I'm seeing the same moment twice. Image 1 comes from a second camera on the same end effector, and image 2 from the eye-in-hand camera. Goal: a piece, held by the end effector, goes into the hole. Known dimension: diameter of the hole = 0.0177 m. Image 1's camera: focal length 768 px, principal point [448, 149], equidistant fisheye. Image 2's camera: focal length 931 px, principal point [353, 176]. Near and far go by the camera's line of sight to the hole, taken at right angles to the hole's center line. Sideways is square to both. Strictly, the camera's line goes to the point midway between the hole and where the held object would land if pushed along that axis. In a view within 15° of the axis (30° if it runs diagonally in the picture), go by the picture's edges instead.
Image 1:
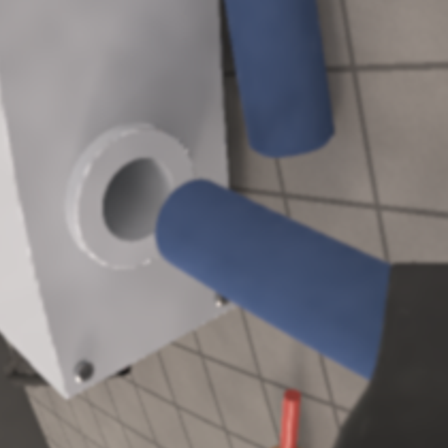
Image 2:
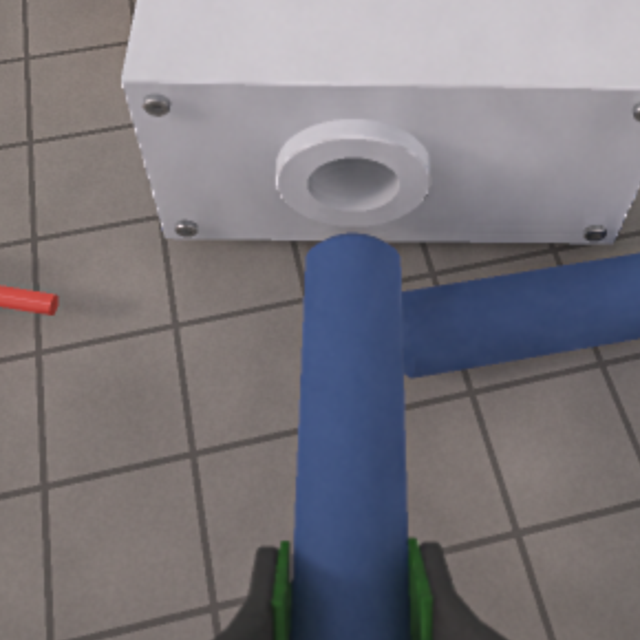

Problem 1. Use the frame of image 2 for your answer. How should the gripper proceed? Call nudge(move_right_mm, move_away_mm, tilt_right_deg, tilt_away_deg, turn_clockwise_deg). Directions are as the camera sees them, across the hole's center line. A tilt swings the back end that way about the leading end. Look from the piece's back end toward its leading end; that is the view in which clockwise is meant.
nudge(0.0, -1.7, 0, 0, 0)
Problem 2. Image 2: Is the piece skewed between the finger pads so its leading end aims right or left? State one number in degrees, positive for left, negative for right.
-2
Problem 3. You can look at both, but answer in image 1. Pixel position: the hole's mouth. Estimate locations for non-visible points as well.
[139, 200]
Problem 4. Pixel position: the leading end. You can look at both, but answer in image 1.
[187, 220]
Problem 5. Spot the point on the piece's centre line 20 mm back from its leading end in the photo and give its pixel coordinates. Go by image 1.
[256, 257]
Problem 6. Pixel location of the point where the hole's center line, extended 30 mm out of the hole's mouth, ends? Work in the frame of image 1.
[233, 253]
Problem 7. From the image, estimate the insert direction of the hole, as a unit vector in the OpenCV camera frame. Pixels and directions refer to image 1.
[-0.81, -0.26, 0.52]
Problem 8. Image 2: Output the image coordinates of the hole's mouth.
[353, 185]
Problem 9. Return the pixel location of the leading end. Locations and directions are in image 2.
[353, 253]
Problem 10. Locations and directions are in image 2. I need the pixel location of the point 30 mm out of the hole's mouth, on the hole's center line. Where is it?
[352, 326]
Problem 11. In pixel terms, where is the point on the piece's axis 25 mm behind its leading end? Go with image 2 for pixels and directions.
[352, 380]
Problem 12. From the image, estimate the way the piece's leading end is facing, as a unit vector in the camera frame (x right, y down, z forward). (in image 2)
[0.01, -0.81, 0.59]
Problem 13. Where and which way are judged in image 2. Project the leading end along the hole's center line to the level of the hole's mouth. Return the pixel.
[353, 190]
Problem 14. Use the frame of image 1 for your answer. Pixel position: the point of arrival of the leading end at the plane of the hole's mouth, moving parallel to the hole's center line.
[145, 197]
